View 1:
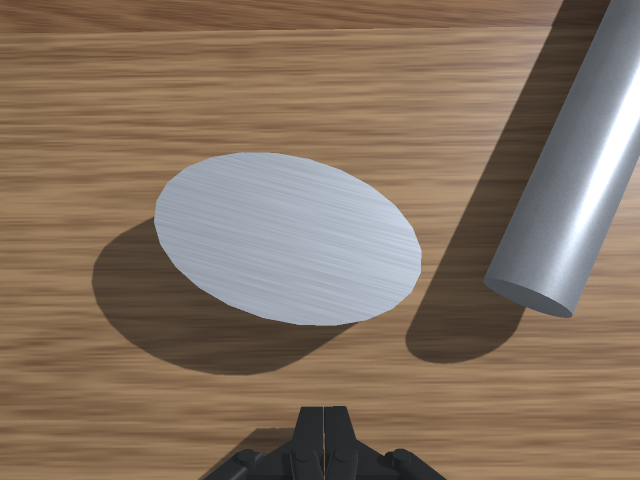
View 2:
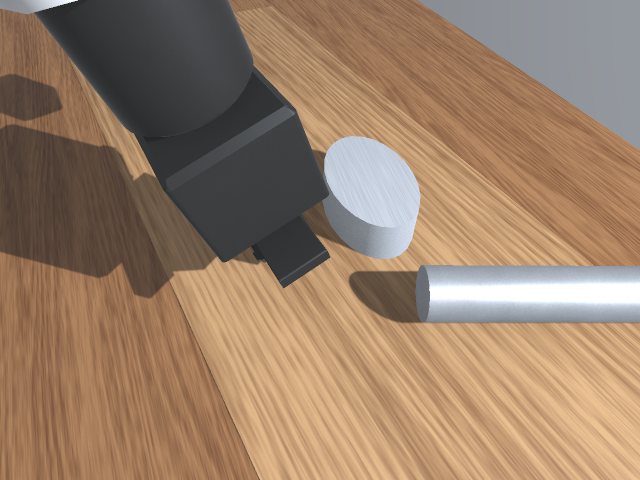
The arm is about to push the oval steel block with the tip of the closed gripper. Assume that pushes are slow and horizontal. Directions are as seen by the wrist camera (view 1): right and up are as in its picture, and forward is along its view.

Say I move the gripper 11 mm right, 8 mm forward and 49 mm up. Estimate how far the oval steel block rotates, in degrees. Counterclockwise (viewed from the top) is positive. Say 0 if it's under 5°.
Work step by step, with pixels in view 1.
The push goes from (323, 437) to (354, 286).
In view 1, it goes mostly up.
The center of mass is at (289, 241).
The push's line passes right of the center of mass.
Pushing up, right of the center of mass, turns it counterclockwise.
Answer: 22

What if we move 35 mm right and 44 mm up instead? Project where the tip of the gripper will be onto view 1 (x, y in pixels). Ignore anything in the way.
(428, 304)
